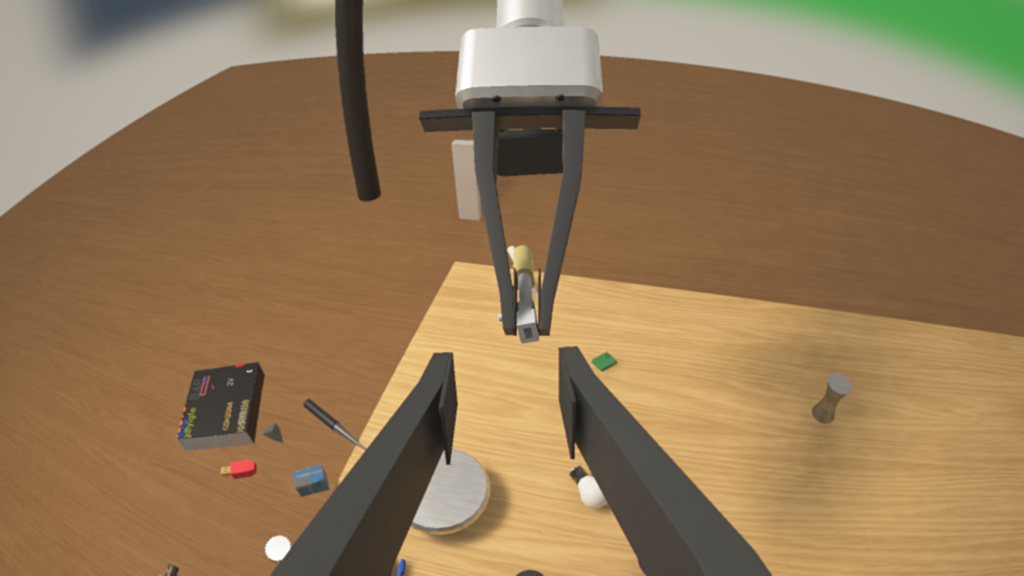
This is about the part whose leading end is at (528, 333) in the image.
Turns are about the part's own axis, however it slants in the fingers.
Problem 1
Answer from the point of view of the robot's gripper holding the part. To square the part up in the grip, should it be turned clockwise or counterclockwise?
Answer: counterclockwise
